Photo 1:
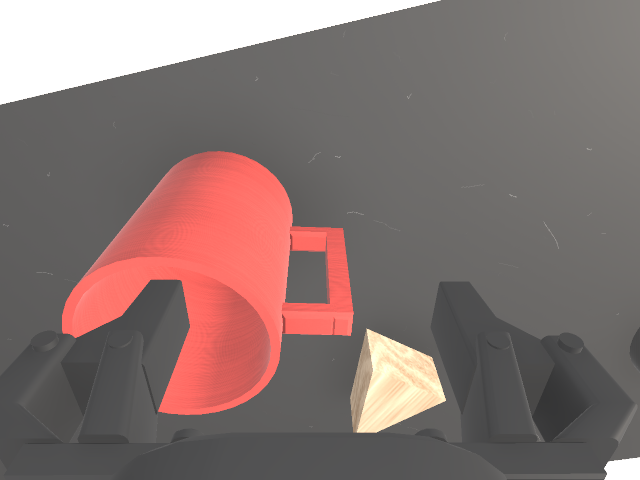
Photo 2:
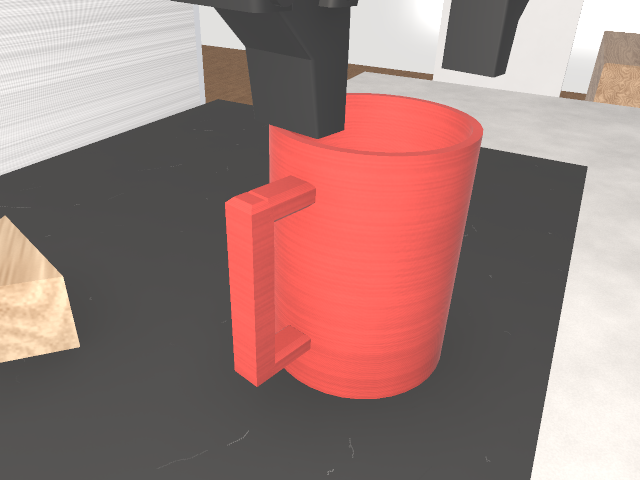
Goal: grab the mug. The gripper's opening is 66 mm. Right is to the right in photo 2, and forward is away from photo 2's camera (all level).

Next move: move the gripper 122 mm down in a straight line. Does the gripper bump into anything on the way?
Yes.
